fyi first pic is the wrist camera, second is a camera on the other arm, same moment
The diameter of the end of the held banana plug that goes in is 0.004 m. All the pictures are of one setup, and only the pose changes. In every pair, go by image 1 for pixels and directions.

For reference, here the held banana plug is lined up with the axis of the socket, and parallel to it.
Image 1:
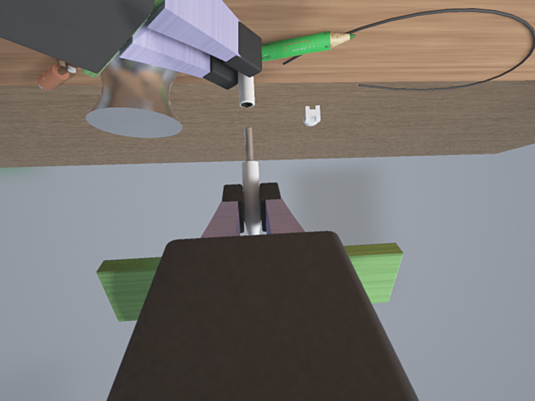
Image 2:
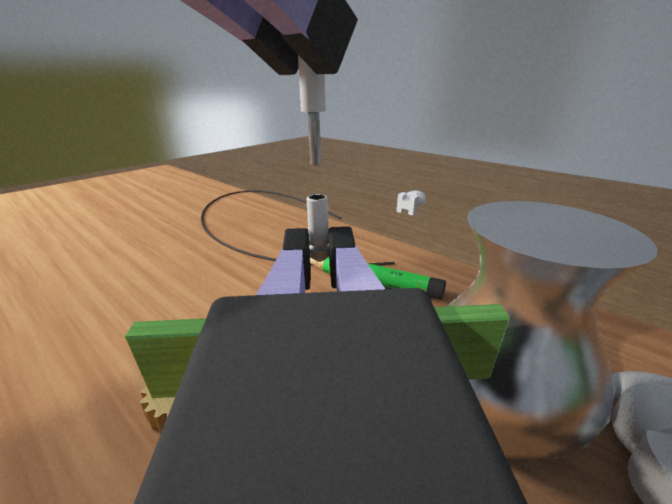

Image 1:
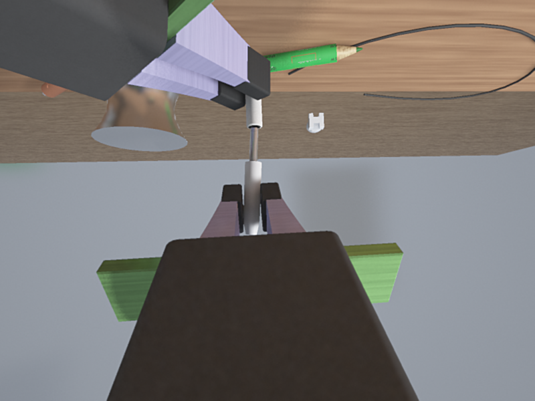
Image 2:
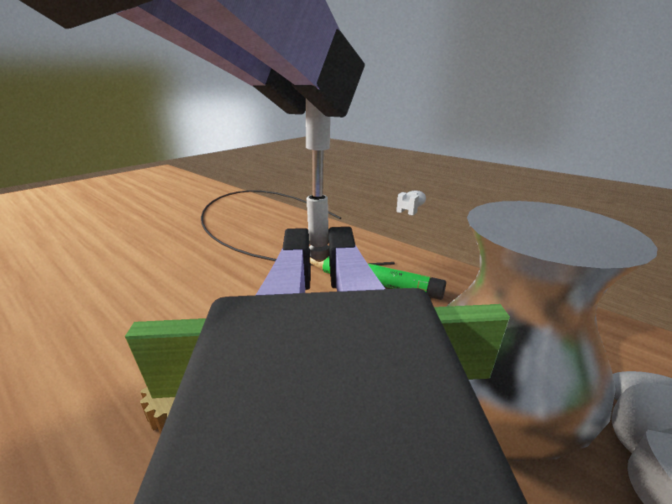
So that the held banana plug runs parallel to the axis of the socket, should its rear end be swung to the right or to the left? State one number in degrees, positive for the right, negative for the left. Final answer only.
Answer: 4
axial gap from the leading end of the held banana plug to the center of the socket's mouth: 0.2 mm

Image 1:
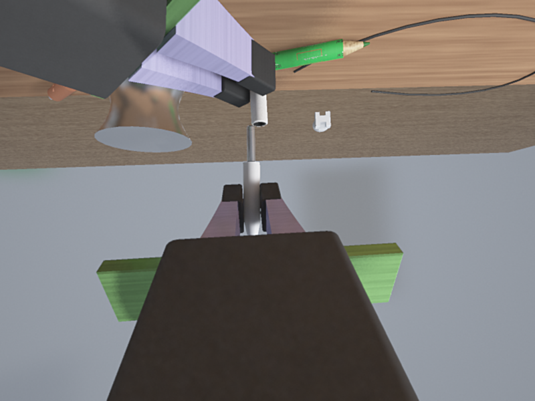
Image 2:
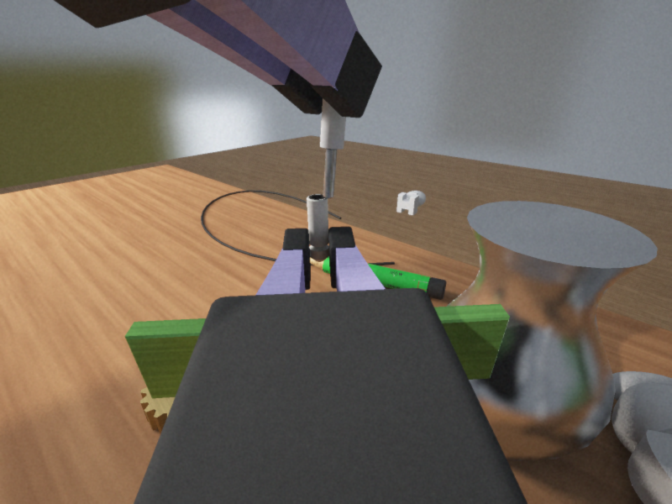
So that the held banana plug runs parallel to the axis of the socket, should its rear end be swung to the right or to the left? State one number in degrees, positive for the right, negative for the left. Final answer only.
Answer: 2
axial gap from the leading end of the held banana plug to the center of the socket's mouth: 0.3 mm
